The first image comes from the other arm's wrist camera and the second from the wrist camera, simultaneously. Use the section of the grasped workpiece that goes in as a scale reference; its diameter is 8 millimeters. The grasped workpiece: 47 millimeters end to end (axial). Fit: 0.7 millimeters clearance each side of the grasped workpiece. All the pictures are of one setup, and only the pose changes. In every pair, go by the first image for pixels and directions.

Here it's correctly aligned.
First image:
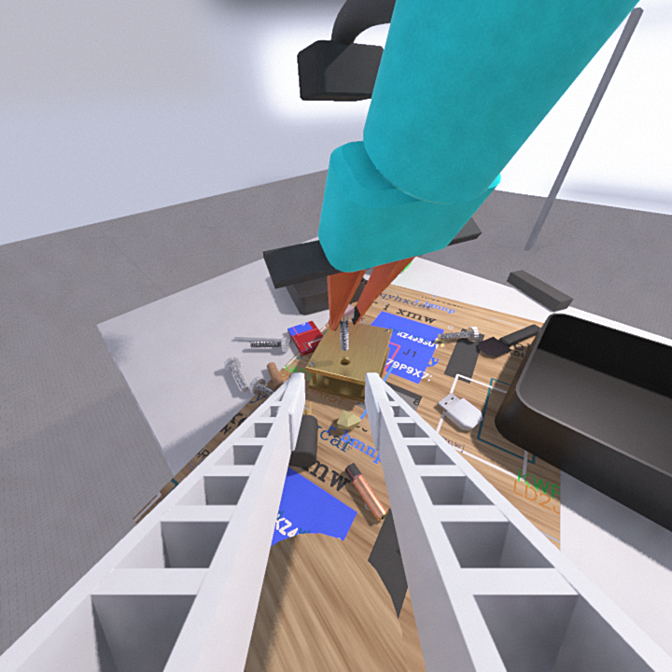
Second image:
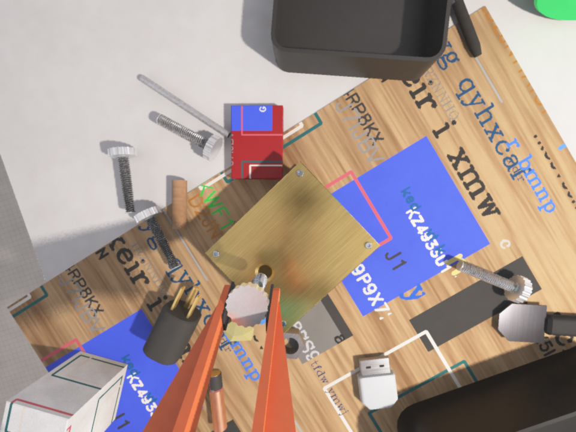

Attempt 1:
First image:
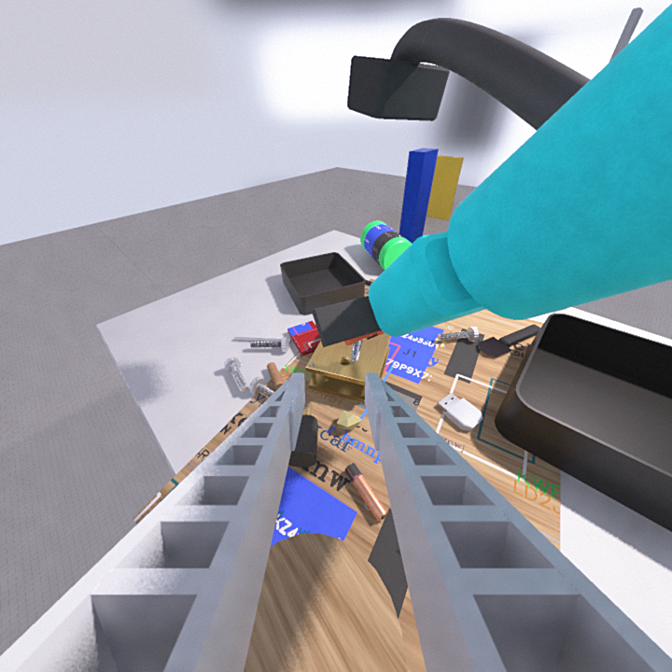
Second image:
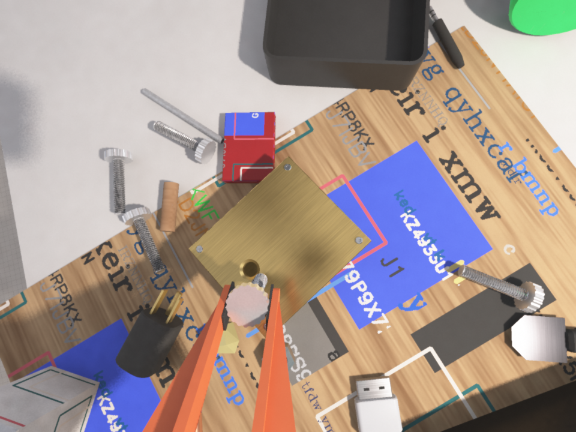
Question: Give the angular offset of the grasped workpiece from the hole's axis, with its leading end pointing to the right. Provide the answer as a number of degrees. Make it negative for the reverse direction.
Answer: -7

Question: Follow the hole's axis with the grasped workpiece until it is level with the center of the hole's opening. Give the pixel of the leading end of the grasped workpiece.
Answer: (354, 361)

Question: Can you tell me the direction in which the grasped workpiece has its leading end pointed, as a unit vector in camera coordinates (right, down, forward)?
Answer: [-0.08, 0.63, 0.77]

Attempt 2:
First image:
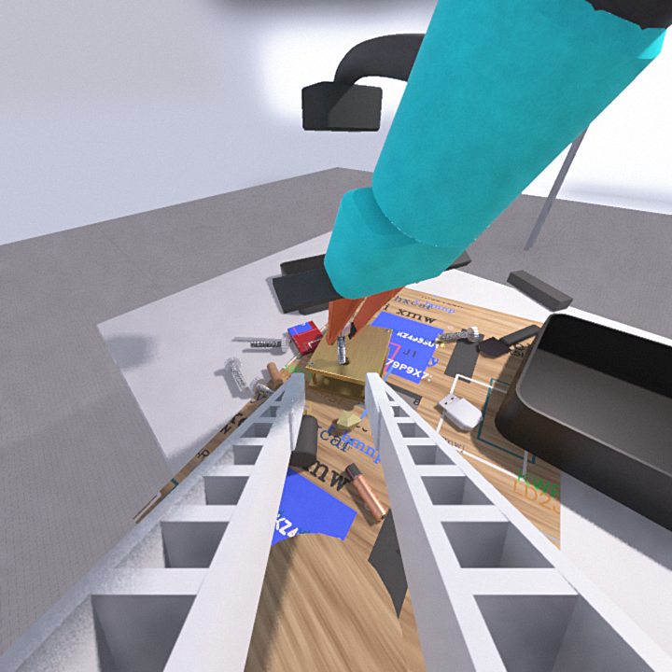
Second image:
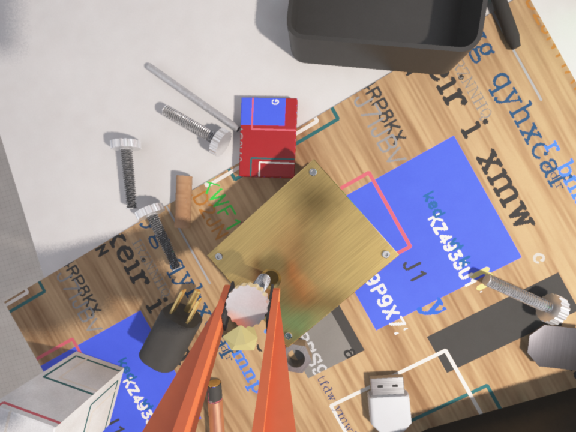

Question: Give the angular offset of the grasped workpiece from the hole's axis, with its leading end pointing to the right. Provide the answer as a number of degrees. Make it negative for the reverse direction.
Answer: 0

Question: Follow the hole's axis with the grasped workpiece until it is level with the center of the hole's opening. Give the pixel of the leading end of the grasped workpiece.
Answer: (341, 362)

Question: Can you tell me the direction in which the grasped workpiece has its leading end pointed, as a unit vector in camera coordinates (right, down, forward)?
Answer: [0.04, 0.74, 0.67]
